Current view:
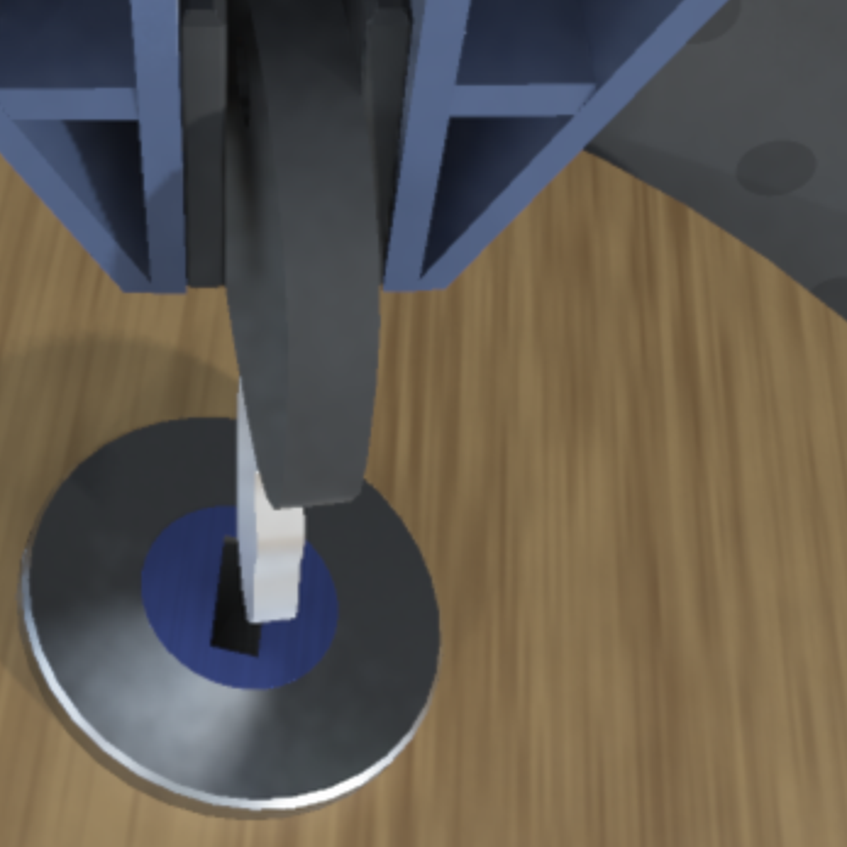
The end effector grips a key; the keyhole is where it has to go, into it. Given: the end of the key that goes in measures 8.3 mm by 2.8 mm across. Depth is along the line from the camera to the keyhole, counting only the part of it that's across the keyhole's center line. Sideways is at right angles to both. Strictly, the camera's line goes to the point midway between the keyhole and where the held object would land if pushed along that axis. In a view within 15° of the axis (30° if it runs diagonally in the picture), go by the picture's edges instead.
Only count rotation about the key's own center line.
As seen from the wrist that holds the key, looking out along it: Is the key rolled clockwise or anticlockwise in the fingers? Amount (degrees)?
7 degrees anticlockwise
